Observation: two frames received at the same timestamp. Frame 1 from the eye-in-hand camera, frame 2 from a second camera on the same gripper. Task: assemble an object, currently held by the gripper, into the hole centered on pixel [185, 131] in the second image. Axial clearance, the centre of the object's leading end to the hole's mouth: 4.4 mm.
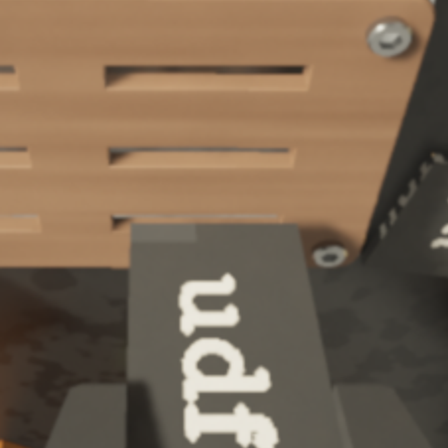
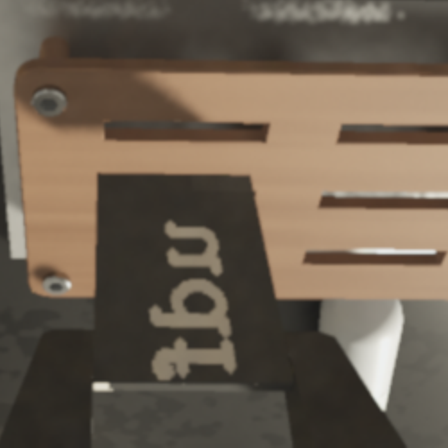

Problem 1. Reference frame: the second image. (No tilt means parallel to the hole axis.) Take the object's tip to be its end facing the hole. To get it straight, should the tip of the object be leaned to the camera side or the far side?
Lean it 3° to the far side.
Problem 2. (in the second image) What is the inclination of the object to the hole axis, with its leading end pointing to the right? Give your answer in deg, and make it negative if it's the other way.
1
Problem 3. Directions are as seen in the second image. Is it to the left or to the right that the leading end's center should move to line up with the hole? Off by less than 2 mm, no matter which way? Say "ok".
Right
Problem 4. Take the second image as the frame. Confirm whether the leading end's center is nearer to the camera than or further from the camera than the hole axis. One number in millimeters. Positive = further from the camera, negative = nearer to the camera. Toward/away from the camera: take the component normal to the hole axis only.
5.1
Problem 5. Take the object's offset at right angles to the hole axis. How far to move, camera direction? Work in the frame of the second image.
5.1 mm toward the camera.
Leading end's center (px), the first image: (213, 226)
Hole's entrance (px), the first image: (196, 224)
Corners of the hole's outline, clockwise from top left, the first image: (112, 215), (282, 216), (278, 231), (112, 231)
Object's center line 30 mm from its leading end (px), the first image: (232, 438)
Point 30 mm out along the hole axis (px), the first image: (208, 426)
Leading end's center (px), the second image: (173, 177)
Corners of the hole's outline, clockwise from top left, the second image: (104, 121), (269, 123), (265, 142), (103, 140)
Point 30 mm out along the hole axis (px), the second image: (209, 302)
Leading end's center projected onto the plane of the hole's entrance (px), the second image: (170, 156)
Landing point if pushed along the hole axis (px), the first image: (211, 201)
